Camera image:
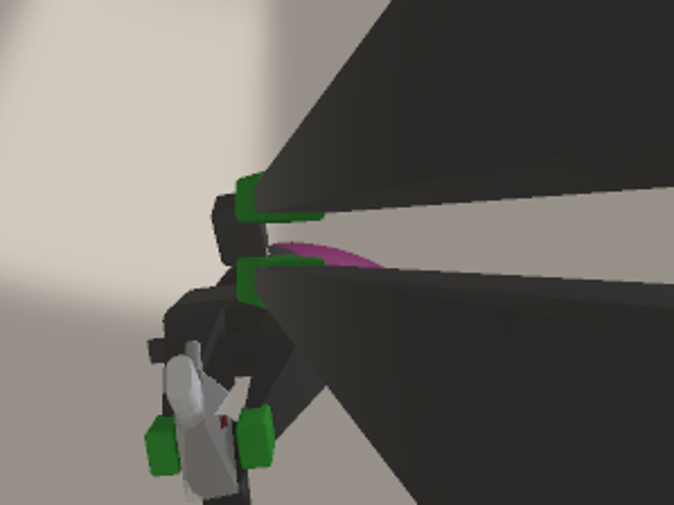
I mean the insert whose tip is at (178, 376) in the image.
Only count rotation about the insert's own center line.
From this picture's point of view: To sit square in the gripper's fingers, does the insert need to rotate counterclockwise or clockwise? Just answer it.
Clockwise

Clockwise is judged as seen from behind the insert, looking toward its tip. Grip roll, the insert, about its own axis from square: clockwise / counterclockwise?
Clockwise
